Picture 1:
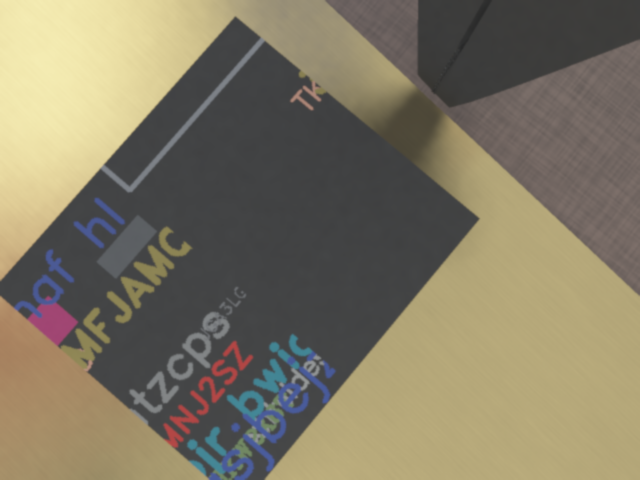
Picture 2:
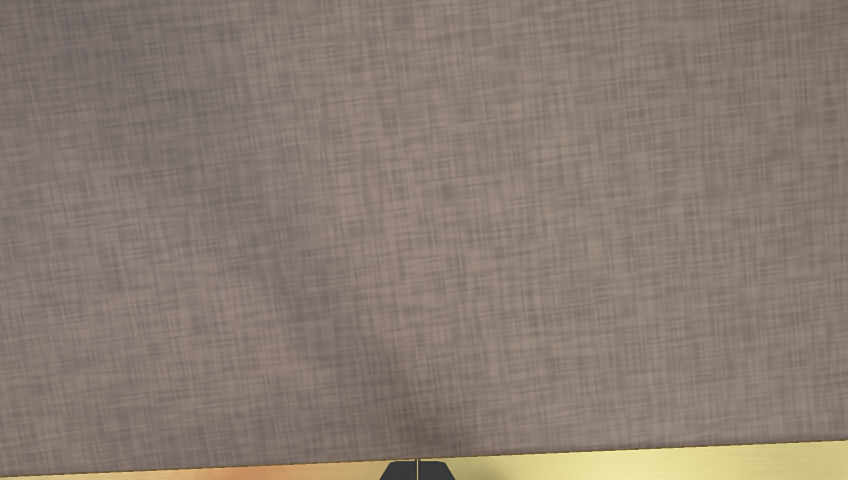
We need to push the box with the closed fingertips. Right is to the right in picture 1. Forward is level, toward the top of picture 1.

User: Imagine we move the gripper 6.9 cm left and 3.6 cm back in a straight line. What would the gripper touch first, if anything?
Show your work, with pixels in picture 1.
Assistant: Path of the gripper's tip: (437, 88) to (250, 185)
Height above the table: 0.8 cm to 0.8 cm
After 3.3 cm, a finger hits the box at (390, 145).
Answer: The box
